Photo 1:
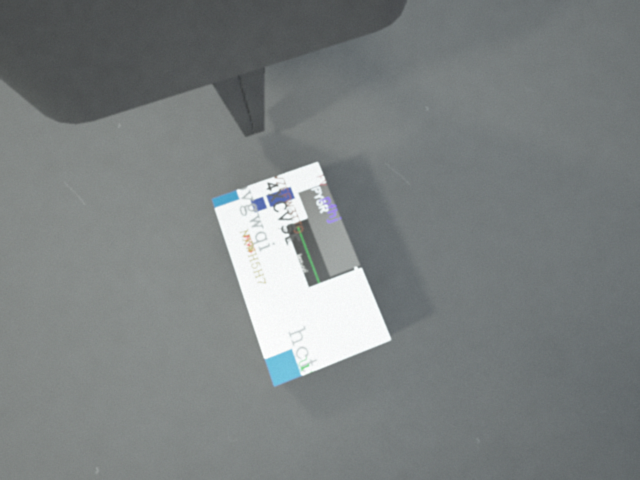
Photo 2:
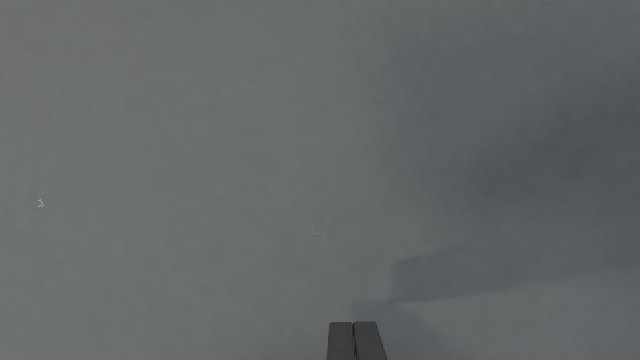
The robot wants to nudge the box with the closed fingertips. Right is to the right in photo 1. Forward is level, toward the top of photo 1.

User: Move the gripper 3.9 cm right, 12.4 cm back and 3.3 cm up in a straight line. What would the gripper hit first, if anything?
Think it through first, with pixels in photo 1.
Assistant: Path of the gripper's tip: [250, 122] to [332, 397]
Height above the table: 1.2 cm to 4.6 cm
After 3.1 cm, a finger hits the box at [278, 177].
Answer: The box
